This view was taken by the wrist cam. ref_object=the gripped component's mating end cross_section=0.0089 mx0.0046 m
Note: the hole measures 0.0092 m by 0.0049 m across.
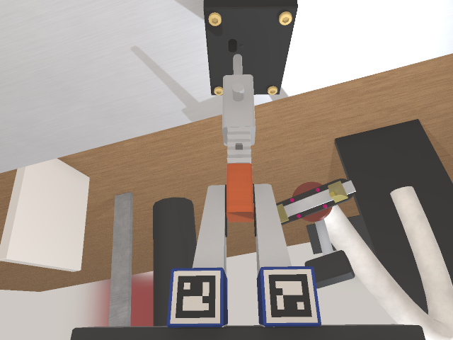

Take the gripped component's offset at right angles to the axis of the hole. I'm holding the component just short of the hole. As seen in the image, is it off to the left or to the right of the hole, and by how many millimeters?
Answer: To the right, 2.7 mm

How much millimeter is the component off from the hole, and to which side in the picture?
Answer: 2.7 mm to the right

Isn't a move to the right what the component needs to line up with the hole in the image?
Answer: No
